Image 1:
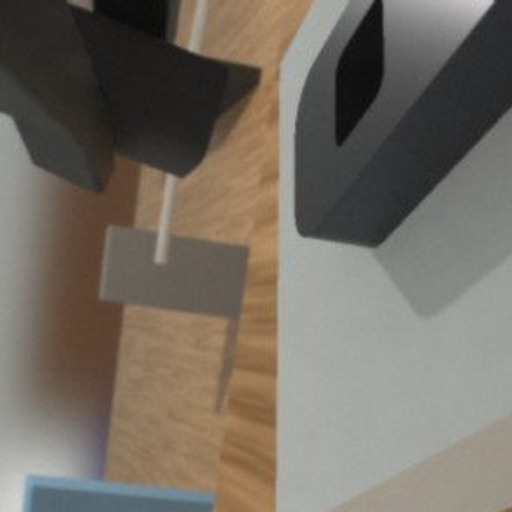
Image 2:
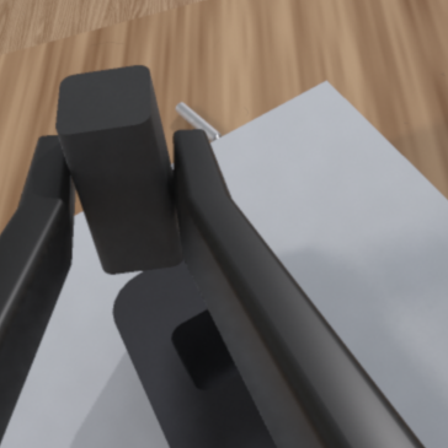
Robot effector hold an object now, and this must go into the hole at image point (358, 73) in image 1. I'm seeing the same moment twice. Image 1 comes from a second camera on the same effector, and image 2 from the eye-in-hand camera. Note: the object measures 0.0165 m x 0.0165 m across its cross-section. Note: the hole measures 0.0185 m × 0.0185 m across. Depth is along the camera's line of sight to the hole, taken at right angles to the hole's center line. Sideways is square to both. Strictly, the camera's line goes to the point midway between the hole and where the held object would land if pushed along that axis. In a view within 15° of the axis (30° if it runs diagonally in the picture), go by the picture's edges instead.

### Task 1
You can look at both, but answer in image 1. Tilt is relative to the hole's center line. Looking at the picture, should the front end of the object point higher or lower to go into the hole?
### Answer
higher
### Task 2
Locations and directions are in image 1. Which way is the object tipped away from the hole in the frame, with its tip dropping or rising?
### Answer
dropping
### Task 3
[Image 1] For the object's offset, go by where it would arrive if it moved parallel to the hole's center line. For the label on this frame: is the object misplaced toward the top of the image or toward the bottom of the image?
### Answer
Bottom
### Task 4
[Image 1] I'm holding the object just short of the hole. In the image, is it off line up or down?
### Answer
down
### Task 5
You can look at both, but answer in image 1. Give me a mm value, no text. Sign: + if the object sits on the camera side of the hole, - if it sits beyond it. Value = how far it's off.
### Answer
-8
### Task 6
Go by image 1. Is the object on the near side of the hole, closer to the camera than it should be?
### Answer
No
